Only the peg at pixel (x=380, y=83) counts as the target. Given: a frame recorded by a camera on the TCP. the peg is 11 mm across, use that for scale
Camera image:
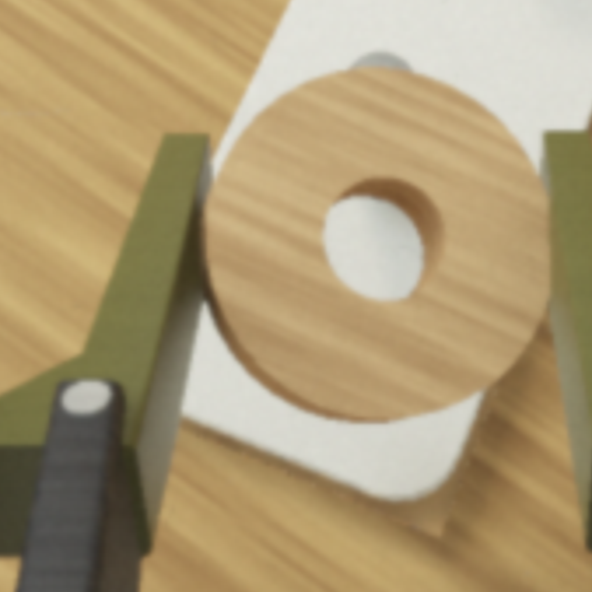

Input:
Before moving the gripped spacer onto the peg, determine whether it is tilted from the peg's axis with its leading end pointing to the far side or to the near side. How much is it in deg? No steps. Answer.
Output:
far side, 8 degrees
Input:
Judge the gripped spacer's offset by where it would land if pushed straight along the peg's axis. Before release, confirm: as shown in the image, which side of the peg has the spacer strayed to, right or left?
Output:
Left
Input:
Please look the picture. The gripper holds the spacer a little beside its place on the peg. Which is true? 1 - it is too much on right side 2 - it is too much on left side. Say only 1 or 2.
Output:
2
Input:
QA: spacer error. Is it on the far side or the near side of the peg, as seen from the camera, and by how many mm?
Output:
Near side, 30.4 mm
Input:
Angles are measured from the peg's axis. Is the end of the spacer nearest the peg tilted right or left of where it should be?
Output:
left
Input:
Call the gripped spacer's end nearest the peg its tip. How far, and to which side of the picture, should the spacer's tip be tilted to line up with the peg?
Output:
13° to the right
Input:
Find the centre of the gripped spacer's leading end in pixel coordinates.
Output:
[365, 254]
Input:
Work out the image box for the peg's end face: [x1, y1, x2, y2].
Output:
[343, 51, 416, 117]
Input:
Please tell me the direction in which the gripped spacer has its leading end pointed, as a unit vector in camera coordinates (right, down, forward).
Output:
[-0.24, 0.24, 0.94]
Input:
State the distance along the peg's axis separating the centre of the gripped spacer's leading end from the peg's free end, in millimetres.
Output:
12.6 mm
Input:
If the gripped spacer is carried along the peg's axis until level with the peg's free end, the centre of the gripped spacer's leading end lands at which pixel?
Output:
[368, 279]
